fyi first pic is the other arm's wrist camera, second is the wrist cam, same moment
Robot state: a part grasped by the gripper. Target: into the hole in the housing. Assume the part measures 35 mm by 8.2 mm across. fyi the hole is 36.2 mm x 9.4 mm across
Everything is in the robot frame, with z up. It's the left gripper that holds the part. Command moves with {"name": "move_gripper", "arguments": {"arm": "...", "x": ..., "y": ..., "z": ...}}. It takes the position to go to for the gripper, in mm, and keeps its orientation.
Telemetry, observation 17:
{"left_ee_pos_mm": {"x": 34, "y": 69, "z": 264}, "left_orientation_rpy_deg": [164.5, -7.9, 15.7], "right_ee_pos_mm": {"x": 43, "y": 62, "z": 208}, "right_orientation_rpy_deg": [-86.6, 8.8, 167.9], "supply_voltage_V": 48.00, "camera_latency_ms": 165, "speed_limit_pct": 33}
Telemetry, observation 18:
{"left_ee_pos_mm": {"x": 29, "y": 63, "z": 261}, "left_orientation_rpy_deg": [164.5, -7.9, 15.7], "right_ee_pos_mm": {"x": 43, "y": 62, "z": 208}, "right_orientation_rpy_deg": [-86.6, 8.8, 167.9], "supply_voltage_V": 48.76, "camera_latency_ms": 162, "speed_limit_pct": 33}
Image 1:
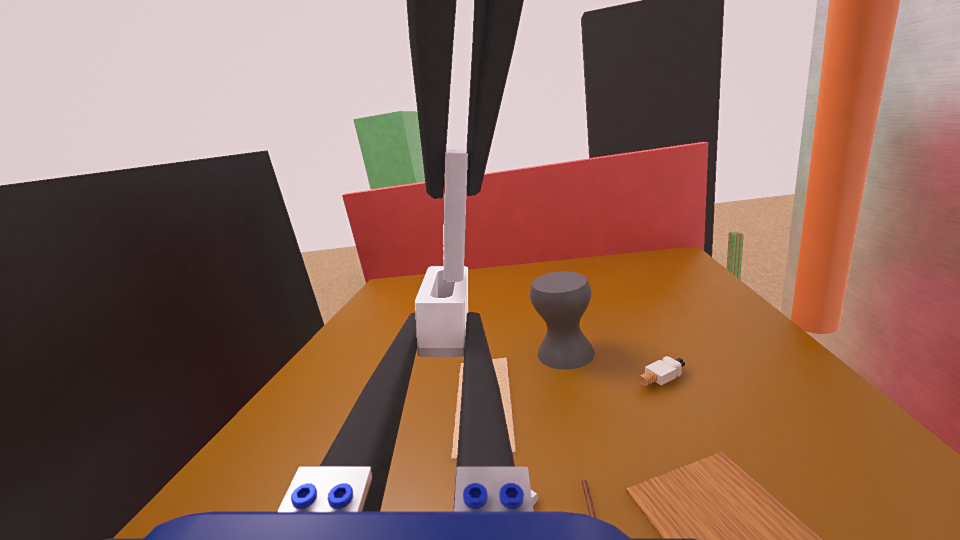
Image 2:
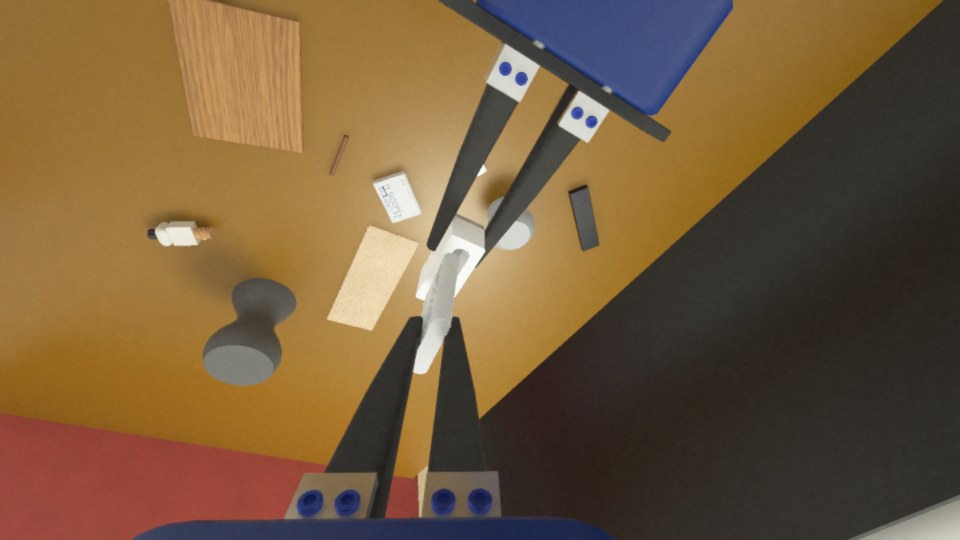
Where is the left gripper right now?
{"x": 29, "y": 63, "z": 261}

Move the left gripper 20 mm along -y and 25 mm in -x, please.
{"name": "move_gripper", "arguments": {"arm": "left", "x": 4, "y": 43, "z": 261}}
